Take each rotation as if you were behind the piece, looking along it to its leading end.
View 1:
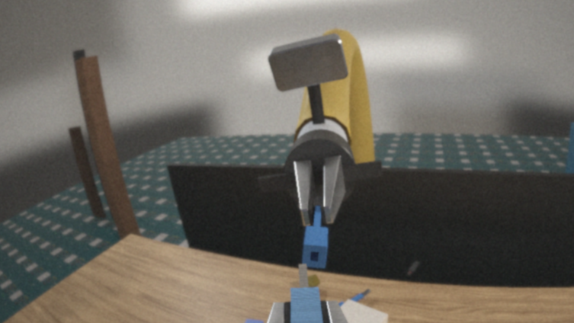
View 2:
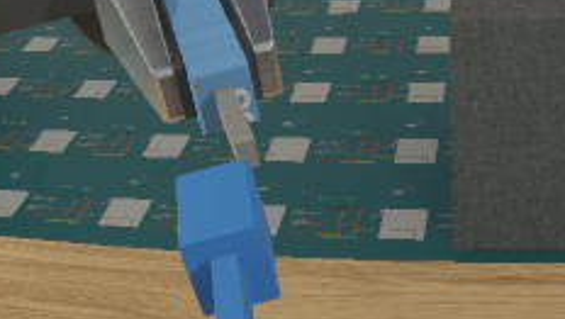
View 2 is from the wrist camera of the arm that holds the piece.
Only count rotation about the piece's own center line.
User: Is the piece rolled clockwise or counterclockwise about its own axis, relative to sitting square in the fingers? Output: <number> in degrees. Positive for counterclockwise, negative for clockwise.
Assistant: 13
